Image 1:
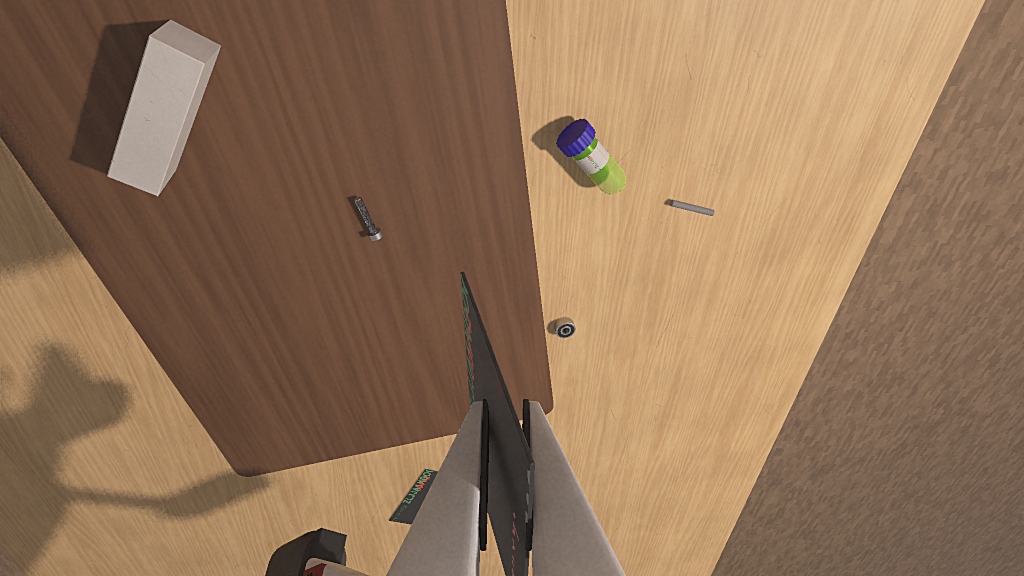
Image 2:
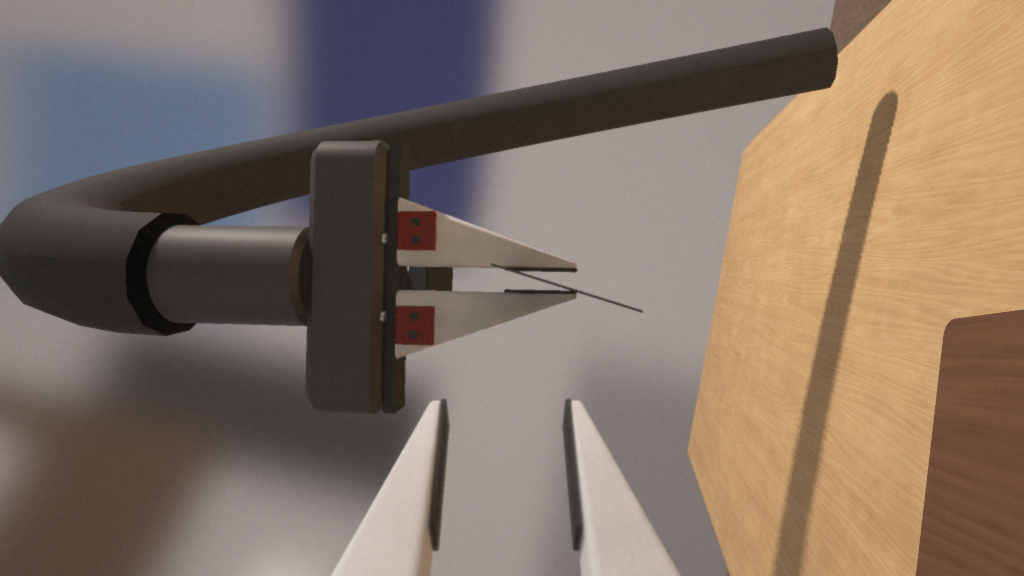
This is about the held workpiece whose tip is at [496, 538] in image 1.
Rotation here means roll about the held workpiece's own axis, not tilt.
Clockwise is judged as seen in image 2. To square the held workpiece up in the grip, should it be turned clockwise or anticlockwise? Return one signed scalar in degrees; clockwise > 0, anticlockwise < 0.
-16
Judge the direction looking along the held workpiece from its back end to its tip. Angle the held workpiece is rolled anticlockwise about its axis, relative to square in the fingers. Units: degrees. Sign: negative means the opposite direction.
16
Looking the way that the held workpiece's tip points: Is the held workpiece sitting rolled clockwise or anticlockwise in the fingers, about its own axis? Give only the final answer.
anticlockwise
